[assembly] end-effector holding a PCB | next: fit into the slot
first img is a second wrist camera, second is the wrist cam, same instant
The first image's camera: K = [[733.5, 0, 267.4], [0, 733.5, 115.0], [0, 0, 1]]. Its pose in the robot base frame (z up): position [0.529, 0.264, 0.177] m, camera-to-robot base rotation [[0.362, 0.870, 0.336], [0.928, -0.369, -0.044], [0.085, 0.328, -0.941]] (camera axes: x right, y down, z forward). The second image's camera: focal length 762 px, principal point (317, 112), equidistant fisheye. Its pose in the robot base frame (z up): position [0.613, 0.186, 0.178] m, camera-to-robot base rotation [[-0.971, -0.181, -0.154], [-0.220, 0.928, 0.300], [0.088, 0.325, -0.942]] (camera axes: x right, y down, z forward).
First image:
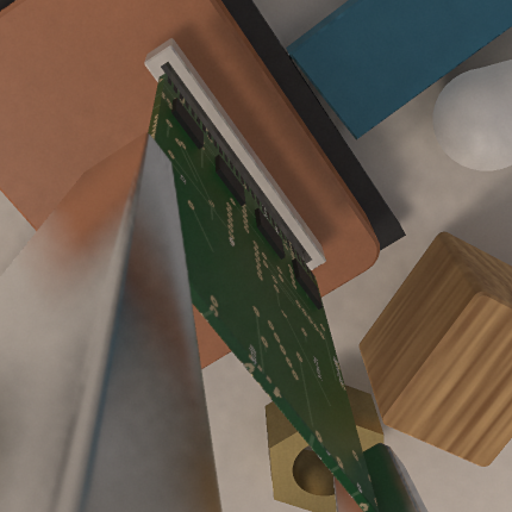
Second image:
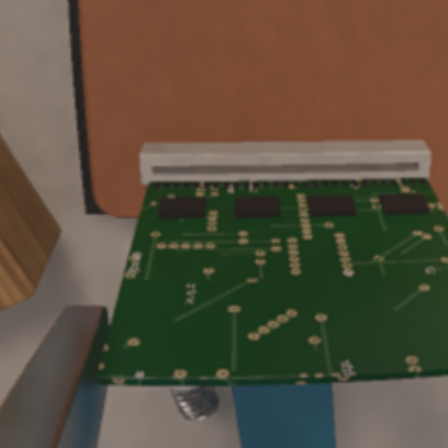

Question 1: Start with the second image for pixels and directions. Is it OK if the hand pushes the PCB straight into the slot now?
Yes. It's lined up and straight, so slide it straight in.
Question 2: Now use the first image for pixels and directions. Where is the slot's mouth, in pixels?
(240, 168)
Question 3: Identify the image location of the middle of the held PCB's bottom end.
(241, 182)
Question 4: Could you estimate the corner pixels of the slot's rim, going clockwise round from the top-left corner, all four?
(161, 68), (169, 63), (311, 258), (304, 262)
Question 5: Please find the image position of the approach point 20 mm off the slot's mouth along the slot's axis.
(245, 209)
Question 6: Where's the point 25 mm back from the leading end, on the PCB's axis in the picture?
(248, 240)
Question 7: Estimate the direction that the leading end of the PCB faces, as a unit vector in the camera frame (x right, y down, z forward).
[-0.08, -0.33, 0.94]
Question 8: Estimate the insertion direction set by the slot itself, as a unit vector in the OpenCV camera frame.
[-0.09, -0.33, 0.94]
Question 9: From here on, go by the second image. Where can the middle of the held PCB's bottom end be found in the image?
(288, 183)
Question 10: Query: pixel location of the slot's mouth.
(286, 169)
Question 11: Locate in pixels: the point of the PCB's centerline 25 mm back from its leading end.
(296, 241)
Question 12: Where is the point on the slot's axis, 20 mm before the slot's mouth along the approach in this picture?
(291, 210)
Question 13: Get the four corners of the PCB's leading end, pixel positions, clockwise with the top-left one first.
(152, 180), (422, 176), (421, 183), (153, 187)
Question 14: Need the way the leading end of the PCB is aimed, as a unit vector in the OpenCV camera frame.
[-0.09, -0.32, 0.94]
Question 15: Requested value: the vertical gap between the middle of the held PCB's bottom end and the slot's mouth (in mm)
7.5
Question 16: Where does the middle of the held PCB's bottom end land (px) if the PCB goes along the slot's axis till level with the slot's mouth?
(286, 168)
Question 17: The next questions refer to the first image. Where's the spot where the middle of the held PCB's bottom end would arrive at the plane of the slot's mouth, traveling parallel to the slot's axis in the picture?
(240, 168)
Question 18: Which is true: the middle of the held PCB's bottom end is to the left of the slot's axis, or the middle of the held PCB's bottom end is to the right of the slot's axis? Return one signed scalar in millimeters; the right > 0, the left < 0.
-0.1
